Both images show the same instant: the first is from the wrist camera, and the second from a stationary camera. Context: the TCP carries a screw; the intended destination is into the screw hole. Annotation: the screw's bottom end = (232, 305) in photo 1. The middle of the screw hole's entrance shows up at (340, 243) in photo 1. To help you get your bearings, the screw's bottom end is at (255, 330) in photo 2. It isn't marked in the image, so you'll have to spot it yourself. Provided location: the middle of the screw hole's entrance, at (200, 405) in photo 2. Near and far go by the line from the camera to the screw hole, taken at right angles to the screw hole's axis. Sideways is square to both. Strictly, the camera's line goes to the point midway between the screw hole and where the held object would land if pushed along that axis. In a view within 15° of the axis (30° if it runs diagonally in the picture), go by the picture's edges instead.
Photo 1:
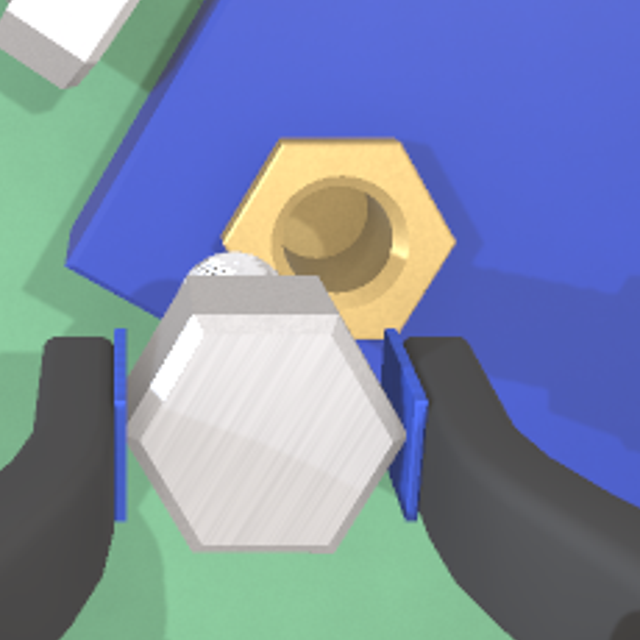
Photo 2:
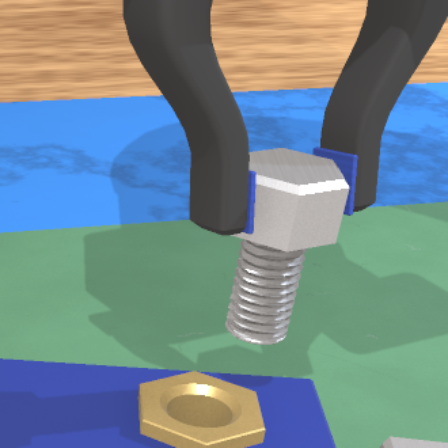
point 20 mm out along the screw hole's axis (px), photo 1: (367, 284)
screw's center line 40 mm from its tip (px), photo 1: (261, 420)
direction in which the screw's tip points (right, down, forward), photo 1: [0.02, -0.11, 0.99]
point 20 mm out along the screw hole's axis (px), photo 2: (210, 337)
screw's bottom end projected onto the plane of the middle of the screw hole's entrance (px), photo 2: (246, 383)
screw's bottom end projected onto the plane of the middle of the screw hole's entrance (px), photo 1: (222, 270)
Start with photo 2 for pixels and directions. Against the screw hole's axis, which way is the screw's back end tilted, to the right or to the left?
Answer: right
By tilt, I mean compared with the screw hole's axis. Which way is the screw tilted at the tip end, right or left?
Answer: Left
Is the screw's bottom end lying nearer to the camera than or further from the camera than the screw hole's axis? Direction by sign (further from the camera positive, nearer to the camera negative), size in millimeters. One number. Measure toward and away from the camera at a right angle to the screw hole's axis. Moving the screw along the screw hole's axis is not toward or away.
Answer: 14.6
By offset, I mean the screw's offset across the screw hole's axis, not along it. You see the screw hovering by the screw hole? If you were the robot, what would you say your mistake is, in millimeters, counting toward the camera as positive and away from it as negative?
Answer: -14.6 mm
